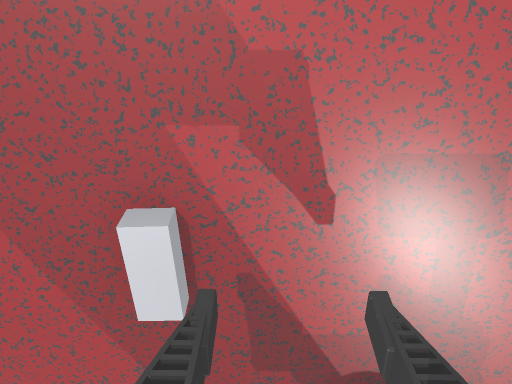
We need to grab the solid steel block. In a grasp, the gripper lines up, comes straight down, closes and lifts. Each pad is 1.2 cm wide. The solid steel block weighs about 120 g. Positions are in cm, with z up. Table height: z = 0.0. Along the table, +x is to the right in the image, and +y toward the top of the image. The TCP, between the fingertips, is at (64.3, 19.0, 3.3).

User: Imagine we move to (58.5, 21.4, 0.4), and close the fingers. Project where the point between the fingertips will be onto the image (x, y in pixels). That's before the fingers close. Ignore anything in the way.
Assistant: (151, 209)

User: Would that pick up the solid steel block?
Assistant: Yes.
